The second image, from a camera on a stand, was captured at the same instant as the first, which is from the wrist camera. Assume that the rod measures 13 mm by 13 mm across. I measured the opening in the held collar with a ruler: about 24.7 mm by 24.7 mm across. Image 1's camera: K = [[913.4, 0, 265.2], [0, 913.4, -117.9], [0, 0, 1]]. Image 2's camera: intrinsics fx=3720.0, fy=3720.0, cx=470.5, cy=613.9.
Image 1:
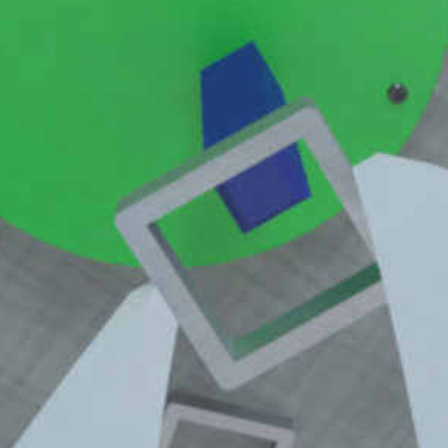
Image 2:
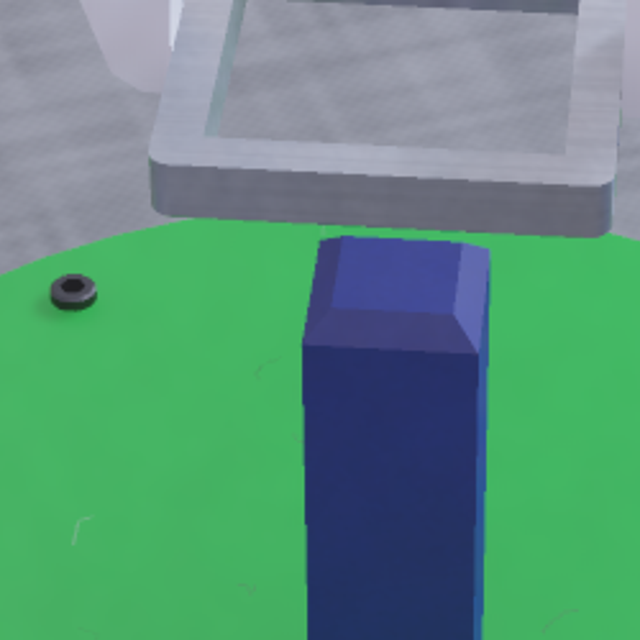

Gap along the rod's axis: 14.7 mm
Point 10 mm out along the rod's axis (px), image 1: (265, 222)
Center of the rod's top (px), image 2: (397, 274)
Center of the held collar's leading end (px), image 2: (399, 100)
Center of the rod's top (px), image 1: (259, 190)
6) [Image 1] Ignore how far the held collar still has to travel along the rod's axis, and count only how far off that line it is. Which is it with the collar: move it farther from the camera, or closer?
Move it farther from the camera, 0.8 mm.
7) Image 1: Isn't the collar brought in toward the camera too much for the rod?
Yes
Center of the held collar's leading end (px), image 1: (265, 234)
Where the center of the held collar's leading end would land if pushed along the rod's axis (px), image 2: (399, 267)
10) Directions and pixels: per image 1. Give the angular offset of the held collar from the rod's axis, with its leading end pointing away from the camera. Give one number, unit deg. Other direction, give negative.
0.0
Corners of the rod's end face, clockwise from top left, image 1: (221, 181), (270, 153), (297, 198), (248, 225)
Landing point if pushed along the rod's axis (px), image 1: (257, 185)
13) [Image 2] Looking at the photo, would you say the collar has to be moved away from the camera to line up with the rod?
No
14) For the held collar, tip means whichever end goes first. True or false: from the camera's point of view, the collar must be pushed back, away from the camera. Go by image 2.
False
